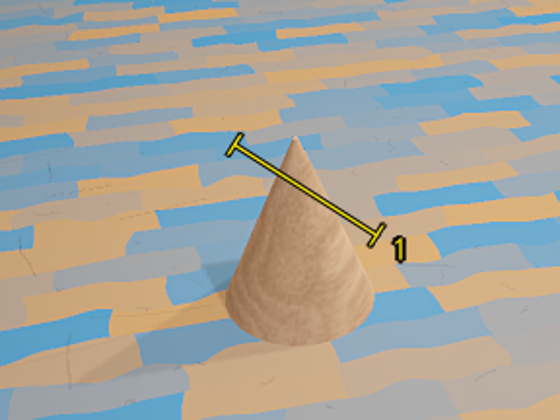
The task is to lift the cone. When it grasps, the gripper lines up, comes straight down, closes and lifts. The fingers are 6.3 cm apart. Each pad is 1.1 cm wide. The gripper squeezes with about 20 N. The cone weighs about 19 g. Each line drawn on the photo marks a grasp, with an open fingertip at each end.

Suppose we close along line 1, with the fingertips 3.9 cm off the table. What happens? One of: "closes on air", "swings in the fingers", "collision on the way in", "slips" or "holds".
holds
